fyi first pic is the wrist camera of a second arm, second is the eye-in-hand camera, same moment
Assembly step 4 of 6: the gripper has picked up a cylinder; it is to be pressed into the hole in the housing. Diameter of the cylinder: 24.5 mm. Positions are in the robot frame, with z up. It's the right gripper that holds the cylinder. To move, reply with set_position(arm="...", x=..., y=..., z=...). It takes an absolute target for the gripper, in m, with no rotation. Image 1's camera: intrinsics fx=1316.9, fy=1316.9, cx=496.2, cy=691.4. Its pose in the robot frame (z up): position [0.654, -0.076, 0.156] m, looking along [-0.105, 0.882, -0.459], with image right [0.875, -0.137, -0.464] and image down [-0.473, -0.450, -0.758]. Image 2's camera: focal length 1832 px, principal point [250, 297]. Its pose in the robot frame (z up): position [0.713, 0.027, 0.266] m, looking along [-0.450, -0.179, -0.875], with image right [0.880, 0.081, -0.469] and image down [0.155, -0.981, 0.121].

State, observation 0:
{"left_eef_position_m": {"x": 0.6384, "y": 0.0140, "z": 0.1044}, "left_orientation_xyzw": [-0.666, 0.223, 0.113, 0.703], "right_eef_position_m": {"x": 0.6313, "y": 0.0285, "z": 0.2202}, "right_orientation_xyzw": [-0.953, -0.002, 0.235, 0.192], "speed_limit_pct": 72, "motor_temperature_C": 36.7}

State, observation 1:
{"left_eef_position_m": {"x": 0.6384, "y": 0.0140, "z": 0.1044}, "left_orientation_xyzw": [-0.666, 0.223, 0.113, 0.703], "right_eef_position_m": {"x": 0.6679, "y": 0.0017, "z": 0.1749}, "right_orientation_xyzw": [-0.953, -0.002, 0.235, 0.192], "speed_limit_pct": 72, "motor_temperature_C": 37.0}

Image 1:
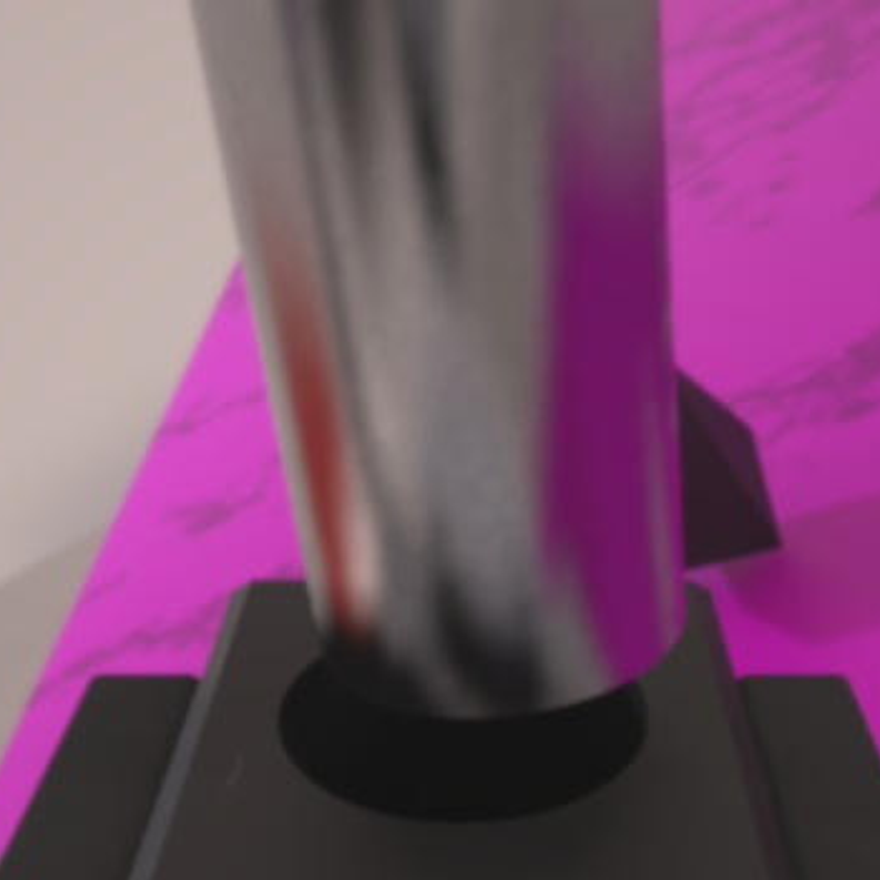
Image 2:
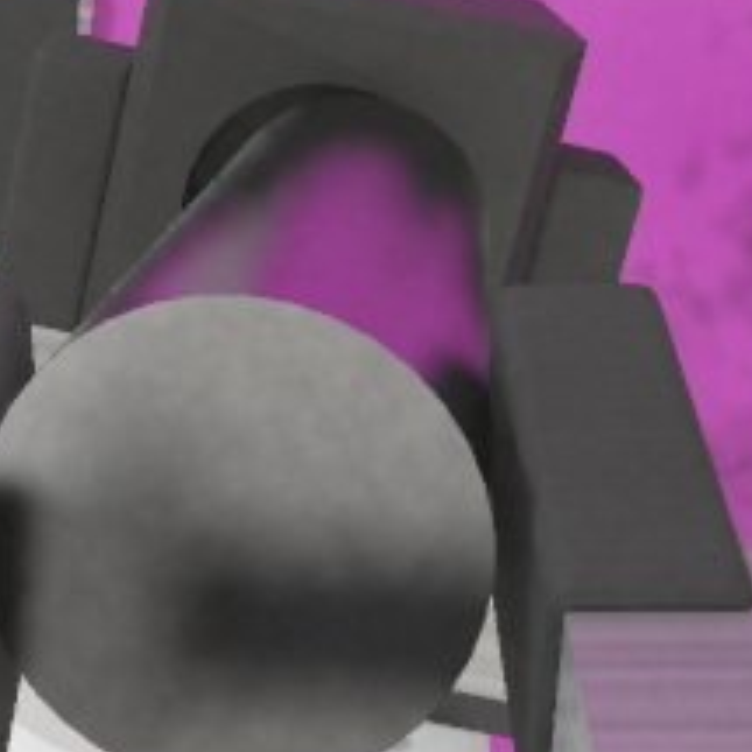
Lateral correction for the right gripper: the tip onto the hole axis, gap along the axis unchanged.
set_position(arm="right", x=0.6654, y=0.0010, z=0.1761)
